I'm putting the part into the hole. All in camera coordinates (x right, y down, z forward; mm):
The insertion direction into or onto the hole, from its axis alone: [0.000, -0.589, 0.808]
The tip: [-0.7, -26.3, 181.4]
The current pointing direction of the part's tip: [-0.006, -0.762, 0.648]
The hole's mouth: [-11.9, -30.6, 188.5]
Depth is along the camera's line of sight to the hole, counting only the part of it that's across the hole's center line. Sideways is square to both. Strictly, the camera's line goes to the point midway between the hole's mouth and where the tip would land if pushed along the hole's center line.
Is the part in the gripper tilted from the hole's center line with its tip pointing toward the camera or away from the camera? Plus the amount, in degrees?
Toward, 14°
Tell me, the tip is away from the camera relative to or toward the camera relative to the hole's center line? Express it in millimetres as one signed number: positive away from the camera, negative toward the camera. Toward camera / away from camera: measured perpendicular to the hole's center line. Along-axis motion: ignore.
-1
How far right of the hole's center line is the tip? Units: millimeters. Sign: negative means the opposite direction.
11
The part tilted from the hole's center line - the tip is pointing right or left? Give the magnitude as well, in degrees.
Left, 1°
